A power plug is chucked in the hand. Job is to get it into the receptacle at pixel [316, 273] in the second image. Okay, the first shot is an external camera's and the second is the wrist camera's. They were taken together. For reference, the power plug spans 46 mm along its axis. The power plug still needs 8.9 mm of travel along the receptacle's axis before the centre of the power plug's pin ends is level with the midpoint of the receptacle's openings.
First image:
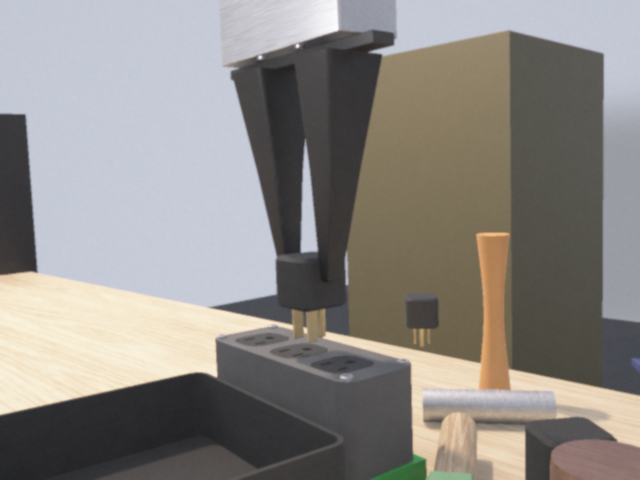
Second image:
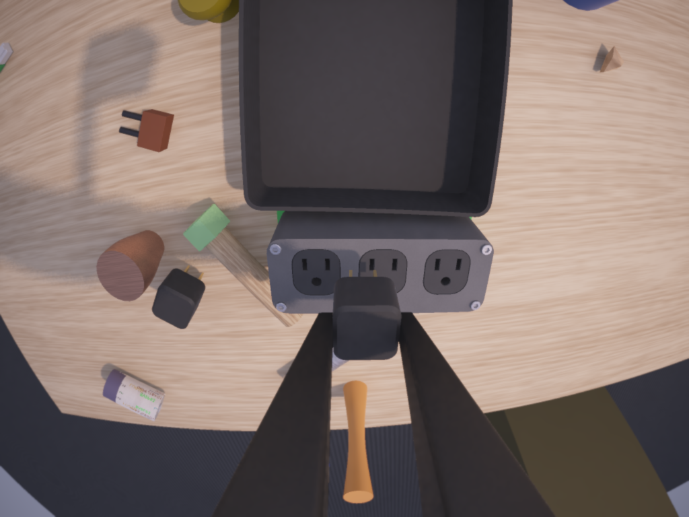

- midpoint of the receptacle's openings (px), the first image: [342, 364]
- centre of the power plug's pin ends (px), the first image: [313, 338]
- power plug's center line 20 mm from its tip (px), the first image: [311, 302]
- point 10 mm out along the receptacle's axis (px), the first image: [341, 345]
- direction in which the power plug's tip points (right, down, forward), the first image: [0.04, 1.00, 0.09]
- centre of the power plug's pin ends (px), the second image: [362, 283]
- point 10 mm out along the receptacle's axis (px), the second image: [315, 282]
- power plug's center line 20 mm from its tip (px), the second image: [364, 304]
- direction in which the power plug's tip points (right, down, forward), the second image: [0.00, -0.46, 0.89]
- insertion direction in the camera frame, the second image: [0.00, -0.46, 0.89]
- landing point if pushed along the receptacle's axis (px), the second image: [361, 275]
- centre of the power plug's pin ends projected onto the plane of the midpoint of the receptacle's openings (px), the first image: [313, 354]
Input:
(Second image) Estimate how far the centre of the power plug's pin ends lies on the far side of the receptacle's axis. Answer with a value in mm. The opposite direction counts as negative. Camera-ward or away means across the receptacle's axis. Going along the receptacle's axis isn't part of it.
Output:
0.5
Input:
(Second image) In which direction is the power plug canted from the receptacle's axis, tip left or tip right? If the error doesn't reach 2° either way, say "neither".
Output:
neither
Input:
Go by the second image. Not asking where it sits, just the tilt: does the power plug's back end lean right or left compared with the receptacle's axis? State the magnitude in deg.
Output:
0°
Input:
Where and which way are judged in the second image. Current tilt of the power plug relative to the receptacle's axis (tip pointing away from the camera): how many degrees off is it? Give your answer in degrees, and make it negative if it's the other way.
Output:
0
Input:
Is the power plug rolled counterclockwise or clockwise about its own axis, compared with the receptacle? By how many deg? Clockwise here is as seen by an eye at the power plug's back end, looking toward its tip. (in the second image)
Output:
0°
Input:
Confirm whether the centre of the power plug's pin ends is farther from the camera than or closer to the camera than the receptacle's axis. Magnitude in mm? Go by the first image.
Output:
20.7 mm farther
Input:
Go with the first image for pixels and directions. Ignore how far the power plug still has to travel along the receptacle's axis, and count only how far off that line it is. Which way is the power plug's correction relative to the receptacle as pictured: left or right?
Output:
Right
